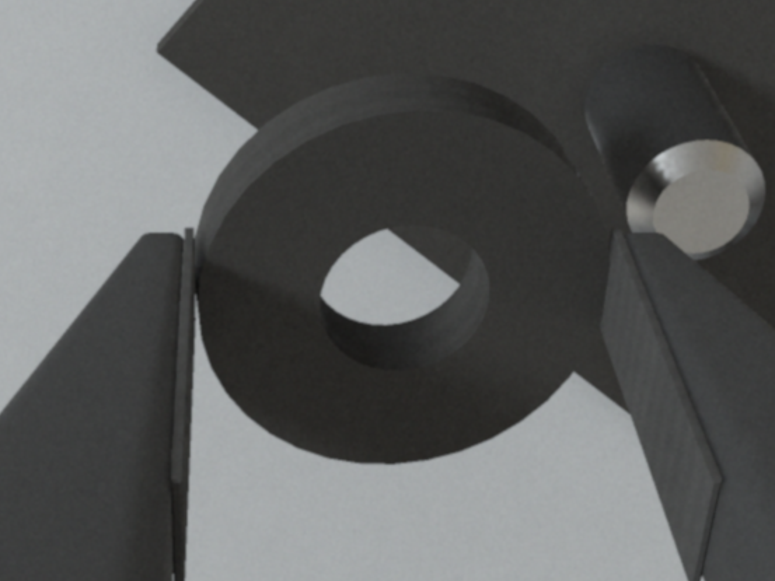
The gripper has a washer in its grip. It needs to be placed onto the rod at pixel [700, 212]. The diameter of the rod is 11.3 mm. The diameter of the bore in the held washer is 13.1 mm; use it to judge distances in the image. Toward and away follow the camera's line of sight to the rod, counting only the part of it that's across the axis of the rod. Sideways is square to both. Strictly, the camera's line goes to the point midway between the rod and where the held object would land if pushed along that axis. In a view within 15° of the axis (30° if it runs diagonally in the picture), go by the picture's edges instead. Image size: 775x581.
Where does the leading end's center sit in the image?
(390, 255)
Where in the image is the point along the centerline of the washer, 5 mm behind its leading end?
(401, 288)
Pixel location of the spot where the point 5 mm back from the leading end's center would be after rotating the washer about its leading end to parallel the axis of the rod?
(395, 288)
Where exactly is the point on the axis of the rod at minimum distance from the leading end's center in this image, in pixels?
(715, 241)
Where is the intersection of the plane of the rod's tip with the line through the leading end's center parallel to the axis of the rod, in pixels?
(386, 225)
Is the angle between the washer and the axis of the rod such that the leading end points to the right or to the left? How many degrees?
left, 4 degrees
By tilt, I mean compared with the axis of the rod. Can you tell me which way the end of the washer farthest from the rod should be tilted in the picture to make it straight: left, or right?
Left
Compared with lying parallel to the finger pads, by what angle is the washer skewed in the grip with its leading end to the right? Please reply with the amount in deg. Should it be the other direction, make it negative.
-5
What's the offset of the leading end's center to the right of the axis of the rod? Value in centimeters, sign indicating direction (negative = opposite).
-2.44
